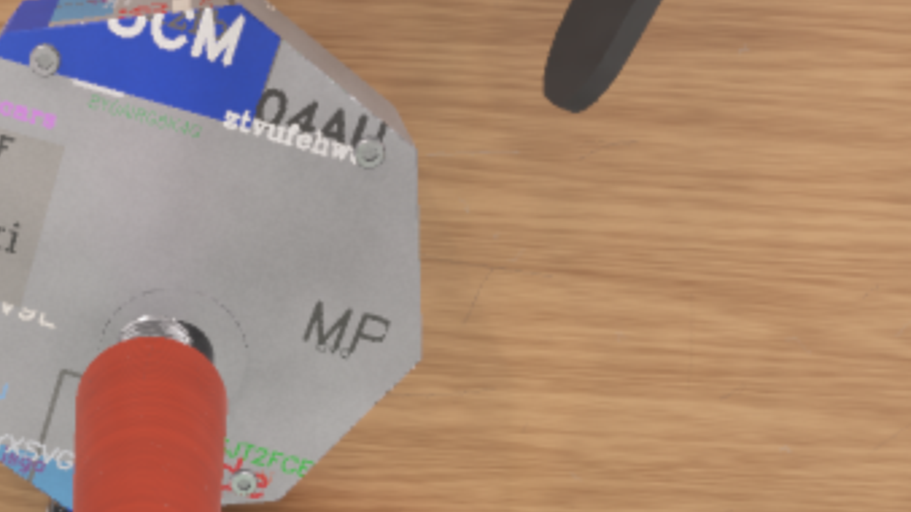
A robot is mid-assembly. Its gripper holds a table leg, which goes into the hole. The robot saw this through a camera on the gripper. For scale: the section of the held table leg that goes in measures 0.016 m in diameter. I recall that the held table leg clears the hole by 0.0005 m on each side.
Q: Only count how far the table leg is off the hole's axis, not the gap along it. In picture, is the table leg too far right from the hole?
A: No
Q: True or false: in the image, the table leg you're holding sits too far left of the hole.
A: True
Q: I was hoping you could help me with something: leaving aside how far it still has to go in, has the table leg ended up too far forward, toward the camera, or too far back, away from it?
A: forward
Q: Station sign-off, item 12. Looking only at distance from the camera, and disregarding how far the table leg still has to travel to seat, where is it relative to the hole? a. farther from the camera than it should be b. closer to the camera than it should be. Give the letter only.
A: b
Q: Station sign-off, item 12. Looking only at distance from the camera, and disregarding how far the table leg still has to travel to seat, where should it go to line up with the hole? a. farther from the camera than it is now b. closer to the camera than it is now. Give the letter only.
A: a
